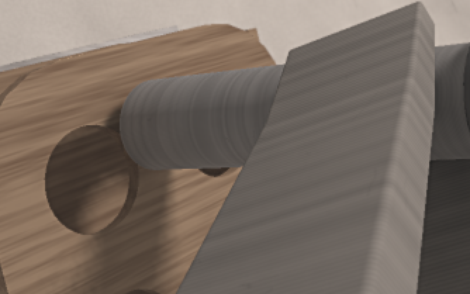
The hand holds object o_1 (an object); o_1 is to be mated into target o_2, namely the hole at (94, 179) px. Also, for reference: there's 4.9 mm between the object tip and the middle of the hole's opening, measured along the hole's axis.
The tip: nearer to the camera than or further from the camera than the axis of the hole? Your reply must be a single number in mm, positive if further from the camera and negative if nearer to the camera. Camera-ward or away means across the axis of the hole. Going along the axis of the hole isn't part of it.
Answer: +10.8
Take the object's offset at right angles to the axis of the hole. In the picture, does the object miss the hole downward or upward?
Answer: It misses upward in the picture.
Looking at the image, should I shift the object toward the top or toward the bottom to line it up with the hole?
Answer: Shift it toward the bottom of the image.
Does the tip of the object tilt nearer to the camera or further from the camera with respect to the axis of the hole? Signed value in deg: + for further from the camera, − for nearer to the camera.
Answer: -1
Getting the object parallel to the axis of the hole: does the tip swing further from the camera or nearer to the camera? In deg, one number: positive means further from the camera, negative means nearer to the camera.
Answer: +1
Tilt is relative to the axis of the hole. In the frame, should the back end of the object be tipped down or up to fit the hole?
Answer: up
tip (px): [156, 124]
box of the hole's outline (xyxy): [45, 125, 138, 235]
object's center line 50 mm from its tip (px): [375, 107]
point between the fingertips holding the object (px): [393, 88]
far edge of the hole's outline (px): [138, 173]
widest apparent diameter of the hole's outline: 110 px
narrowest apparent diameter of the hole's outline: 93 px
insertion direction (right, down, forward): [-0.83, 0.15, 0.54]
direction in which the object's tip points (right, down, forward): [-0.85, 0.11, 0.52]
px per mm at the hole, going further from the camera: 4.8
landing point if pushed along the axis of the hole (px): [139, 126]
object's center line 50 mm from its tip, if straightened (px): [369, 95]
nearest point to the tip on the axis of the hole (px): [111, 177]
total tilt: 3 degrees
